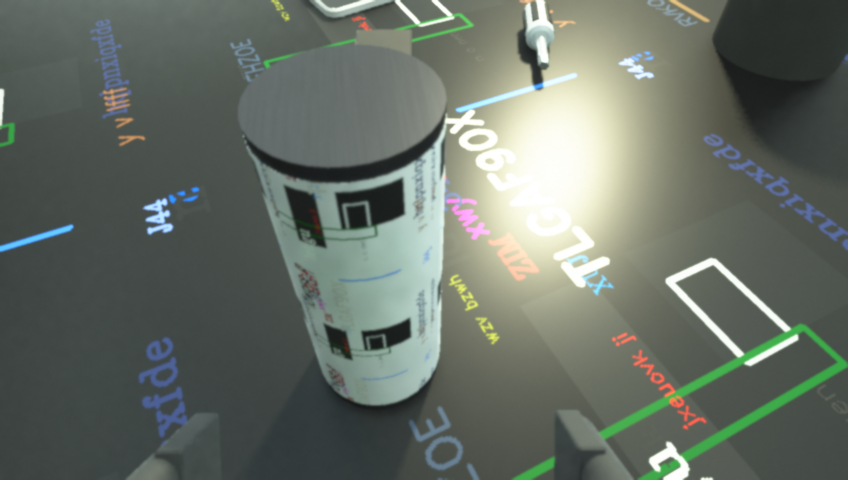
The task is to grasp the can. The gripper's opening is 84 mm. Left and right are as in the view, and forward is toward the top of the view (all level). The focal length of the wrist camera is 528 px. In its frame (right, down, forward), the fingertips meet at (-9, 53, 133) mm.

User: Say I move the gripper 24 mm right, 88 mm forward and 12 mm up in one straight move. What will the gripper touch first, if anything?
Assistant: The can

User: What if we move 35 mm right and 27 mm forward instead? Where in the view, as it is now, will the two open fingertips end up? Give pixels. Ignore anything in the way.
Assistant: (367, 352) and (661, 349)
